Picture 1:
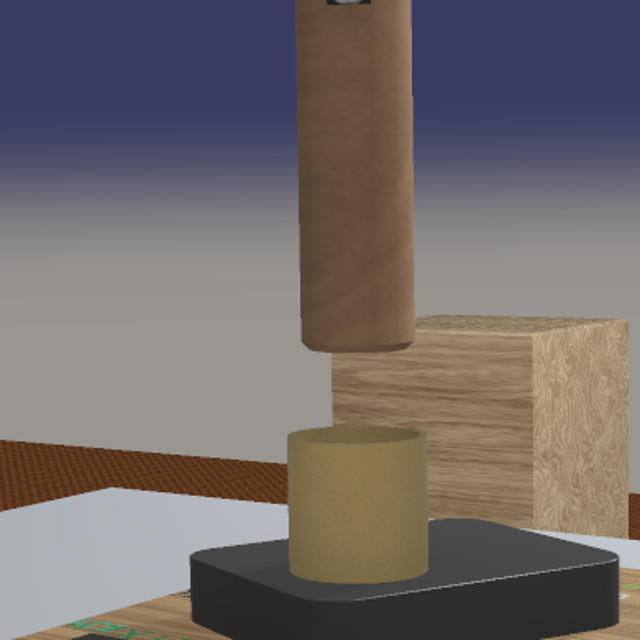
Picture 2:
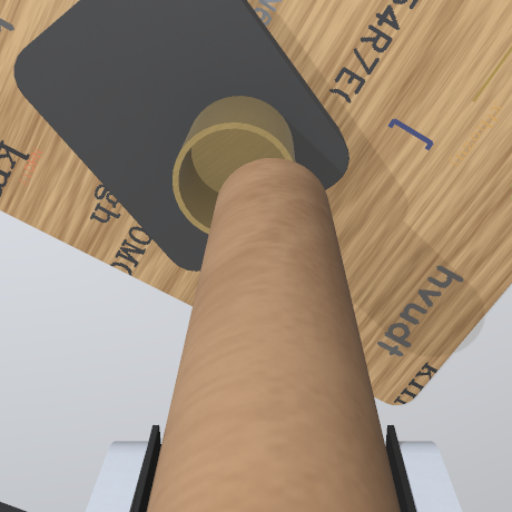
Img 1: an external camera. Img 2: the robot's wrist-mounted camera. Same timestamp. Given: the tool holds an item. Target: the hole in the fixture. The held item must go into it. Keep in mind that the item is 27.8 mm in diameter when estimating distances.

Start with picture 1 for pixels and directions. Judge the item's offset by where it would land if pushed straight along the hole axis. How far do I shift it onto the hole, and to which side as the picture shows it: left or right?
0.6 mm to the left
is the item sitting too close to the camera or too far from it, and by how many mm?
too close to the camera, 10.6 mm
